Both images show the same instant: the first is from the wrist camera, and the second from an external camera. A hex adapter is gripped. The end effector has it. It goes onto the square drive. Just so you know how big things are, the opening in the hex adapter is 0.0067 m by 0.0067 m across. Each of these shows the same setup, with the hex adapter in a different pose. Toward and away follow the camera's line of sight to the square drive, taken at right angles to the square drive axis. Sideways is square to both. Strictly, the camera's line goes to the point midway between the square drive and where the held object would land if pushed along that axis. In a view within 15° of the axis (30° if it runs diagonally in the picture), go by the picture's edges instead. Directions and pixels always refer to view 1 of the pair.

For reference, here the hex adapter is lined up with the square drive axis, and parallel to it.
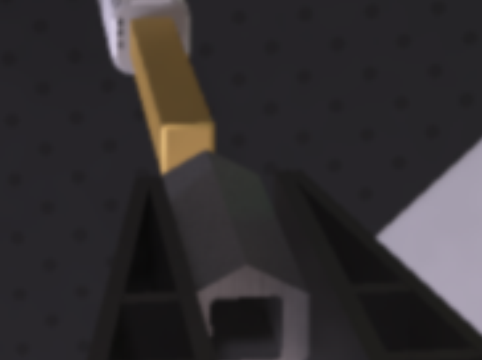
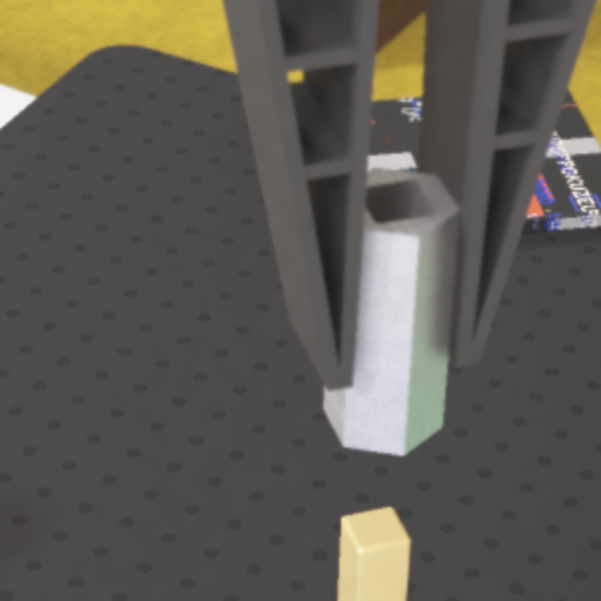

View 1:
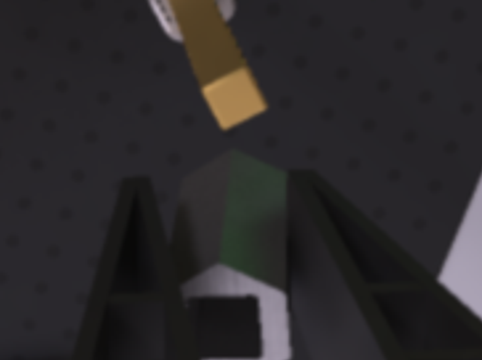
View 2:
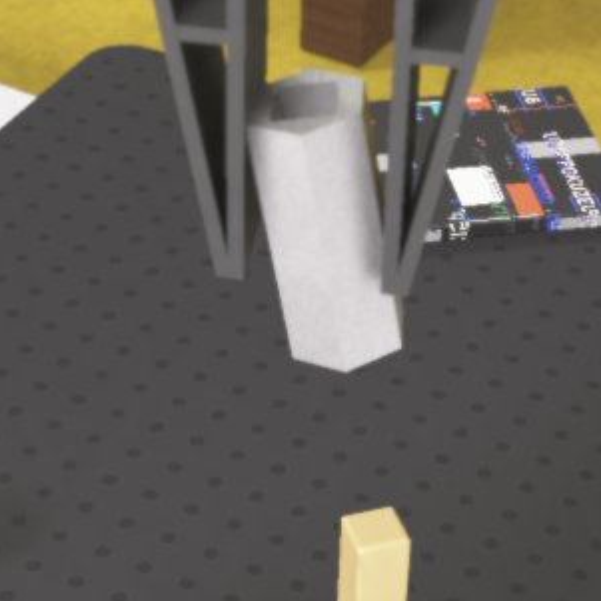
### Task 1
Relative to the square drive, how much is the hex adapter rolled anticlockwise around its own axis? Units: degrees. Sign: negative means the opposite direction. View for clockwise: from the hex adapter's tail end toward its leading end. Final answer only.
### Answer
-22
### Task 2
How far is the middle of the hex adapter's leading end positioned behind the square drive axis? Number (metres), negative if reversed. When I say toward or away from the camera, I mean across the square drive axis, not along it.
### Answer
0.000
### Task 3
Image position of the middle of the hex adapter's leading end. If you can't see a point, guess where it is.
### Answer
[237, 203]
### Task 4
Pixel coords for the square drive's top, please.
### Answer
[235, 99]
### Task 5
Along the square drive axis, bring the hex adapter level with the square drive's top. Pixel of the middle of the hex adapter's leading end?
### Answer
[204, 113]
